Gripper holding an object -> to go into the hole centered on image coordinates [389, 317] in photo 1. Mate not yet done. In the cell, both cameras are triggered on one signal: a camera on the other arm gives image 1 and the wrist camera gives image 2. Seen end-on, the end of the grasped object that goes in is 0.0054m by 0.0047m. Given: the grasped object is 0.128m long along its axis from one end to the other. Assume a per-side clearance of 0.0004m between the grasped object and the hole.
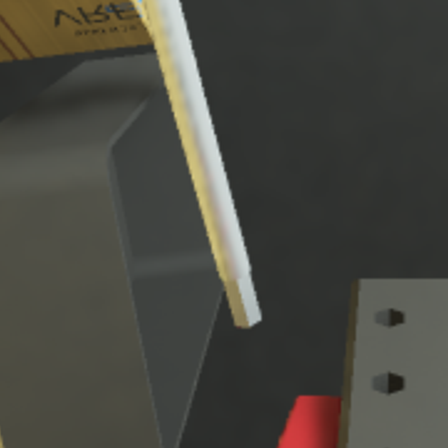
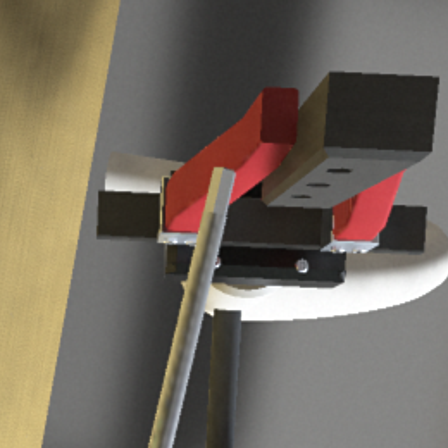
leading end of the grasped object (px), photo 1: (248, 320)
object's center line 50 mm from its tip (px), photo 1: (175, 55)
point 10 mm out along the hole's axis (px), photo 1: (389, 269)
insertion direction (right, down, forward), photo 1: [-0.01, 0.89, 0.45]
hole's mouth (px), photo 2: (339, 170)
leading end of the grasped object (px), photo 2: (225, 169)
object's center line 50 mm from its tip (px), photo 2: (174, 386)
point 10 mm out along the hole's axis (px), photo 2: (335, 217)
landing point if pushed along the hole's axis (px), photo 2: (225, 167)
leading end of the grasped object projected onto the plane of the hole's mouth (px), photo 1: (248, 323)
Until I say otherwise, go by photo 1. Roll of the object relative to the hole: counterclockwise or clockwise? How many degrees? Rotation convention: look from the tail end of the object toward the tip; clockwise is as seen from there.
Hard to tell from this view: probably between 2.0 degrees clockwise and 34.0 degrees counterclockwise. I'd look again from closer, or from another side.
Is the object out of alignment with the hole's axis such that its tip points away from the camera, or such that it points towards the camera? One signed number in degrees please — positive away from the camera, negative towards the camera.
-1.2
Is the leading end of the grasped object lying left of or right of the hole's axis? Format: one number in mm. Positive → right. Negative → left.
-25
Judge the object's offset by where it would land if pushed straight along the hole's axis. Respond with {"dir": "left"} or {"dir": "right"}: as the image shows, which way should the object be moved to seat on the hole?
{"dir": "right"}
